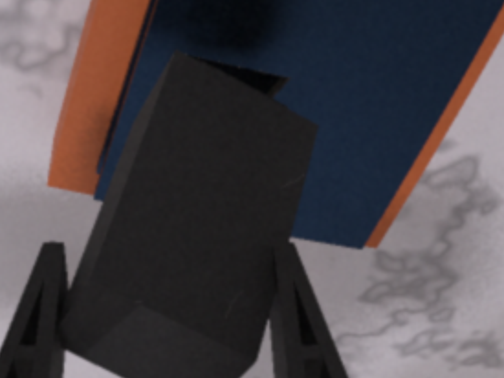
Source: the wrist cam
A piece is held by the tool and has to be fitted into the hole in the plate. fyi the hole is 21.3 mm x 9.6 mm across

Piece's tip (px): [232, 97]
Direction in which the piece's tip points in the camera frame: [0.23, -0.54, 0.81]
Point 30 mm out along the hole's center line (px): [237, 191]
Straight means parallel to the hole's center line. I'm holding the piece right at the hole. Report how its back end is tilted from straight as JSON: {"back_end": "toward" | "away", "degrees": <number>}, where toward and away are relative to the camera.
{"back_end": "toward", "degrees": 5}
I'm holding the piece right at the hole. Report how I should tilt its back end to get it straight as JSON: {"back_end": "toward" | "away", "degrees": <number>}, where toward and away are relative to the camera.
{"back_end": "away", "degrees": 5}
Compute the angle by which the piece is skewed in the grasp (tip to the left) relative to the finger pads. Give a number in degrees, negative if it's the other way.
-14
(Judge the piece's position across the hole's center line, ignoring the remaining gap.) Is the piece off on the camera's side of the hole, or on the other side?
the camera's side
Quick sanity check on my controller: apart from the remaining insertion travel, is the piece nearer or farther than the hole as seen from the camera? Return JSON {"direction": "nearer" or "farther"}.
{"direction": "nearer"}
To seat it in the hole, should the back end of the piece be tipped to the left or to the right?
right
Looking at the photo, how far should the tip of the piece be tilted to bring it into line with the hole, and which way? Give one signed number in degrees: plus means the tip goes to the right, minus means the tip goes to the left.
-13°
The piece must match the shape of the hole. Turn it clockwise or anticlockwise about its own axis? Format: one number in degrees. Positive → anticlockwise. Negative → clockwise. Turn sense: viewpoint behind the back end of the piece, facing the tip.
9
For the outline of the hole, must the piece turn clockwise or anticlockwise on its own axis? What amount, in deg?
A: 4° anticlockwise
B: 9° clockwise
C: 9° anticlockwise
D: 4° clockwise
C
